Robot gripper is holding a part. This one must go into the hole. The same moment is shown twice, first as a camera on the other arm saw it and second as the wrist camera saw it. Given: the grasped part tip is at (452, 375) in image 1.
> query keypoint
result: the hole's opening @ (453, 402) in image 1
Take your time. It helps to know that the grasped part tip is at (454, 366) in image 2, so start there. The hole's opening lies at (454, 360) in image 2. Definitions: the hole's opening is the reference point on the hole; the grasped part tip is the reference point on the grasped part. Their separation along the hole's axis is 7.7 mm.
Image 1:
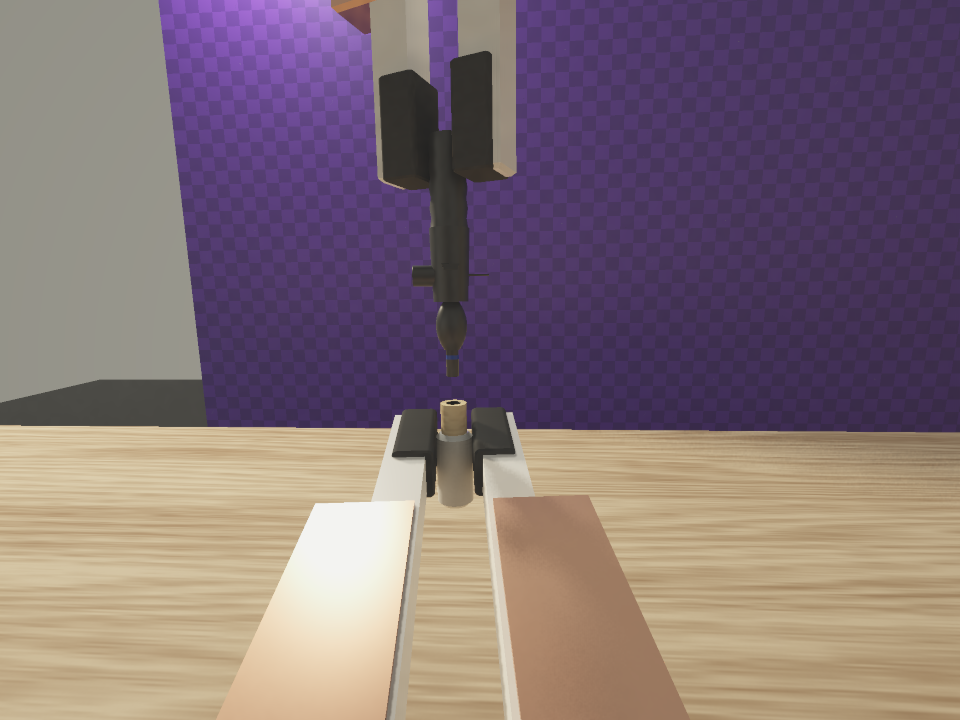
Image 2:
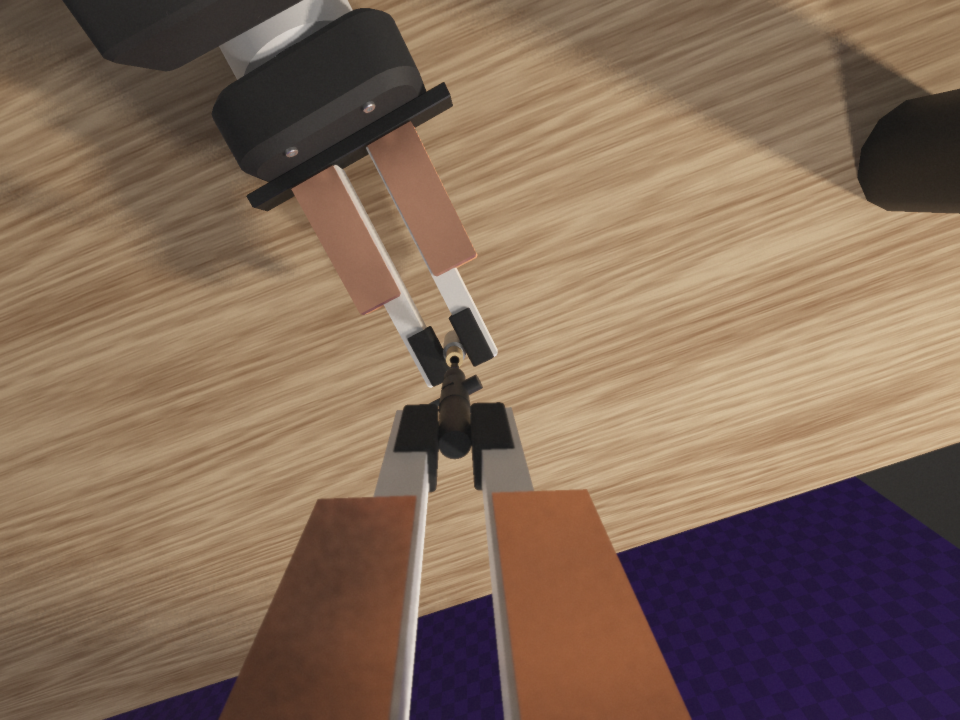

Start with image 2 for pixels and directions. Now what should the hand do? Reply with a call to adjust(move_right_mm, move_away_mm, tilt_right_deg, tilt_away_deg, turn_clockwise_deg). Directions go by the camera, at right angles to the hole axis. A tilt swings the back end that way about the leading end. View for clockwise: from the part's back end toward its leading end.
adjust(0.0, 0.0, 0, 0, 0)

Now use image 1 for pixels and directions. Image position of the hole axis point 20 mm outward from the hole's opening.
(451, 331)

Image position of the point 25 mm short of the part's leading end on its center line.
(450, 284)

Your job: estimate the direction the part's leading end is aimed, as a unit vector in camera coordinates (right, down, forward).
[0.01, 0.99, 0.16]

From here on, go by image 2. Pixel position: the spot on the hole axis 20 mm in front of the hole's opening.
(454, 377)

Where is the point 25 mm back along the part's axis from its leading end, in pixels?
(454, 391)

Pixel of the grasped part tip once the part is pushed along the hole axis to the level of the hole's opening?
(454, 360)

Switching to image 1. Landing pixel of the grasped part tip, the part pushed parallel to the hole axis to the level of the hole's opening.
(453, 402)
